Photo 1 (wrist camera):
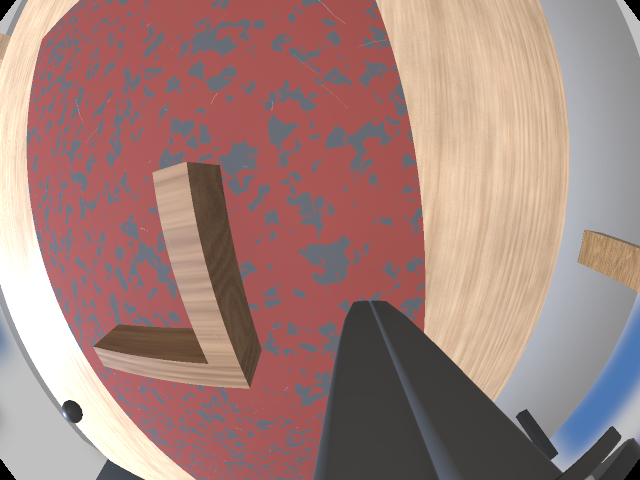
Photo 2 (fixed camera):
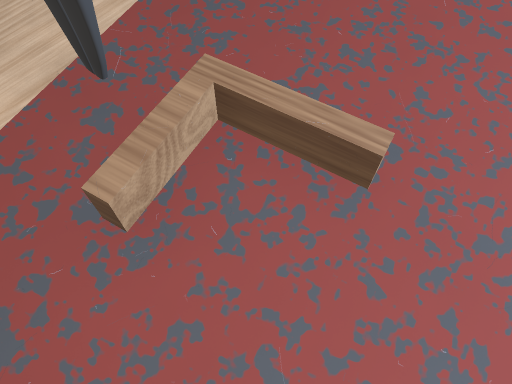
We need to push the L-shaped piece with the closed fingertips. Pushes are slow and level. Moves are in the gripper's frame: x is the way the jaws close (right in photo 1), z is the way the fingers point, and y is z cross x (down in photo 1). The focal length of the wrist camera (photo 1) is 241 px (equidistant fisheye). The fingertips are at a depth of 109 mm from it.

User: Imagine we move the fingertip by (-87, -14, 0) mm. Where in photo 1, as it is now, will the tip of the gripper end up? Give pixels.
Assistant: (189, 270)

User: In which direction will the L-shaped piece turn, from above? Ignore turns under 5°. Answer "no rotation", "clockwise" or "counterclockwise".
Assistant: counterclockwise

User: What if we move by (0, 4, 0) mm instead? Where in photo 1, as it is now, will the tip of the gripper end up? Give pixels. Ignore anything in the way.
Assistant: (368, 311)
